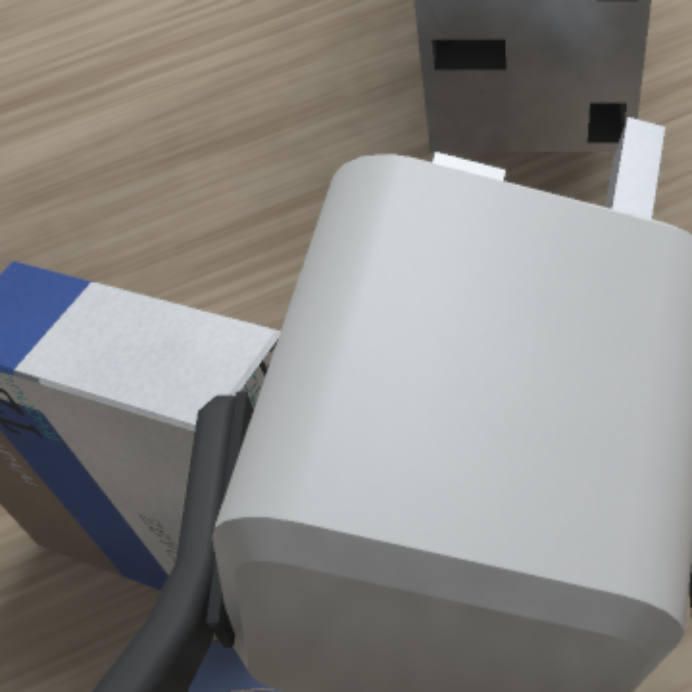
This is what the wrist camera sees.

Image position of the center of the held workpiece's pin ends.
(533, 186)
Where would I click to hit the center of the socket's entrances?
(532, 54)
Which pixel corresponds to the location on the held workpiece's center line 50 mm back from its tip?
(445, 589)
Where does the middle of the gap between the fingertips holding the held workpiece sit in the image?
(466, 403)
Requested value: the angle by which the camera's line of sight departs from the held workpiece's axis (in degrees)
47.7°
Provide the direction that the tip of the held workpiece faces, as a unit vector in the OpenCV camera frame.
[0.16, -0.86, 0.48]
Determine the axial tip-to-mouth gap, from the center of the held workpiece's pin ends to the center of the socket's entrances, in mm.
17.5 mm
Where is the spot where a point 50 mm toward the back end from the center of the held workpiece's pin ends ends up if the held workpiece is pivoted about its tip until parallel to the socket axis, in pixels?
(543, 598)
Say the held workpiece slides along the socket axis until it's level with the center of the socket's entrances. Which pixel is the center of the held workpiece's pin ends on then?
(531, 76)
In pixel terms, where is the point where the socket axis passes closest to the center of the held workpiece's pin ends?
(535, 165)
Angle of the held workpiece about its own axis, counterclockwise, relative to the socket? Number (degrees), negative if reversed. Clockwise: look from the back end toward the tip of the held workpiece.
-10.1
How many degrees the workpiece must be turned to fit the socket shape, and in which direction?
10.1° counterclockwise
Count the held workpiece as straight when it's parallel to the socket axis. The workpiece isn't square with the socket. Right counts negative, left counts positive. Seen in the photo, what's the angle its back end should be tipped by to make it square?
-10.3°
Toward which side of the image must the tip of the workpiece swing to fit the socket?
Left
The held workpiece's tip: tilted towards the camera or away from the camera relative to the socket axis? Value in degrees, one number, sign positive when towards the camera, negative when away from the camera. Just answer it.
-0.9
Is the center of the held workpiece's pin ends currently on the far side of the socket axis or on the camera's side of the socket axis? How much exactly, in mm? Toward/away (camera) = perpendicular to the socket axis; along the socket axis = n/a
far side, 3.4 mm
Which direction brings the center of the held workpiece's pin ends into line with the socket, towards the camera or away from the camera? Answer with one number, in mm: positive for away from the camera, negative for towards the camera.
-3.4
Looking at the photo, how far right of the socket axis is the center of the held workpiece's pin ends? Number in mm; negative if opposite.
-0.3
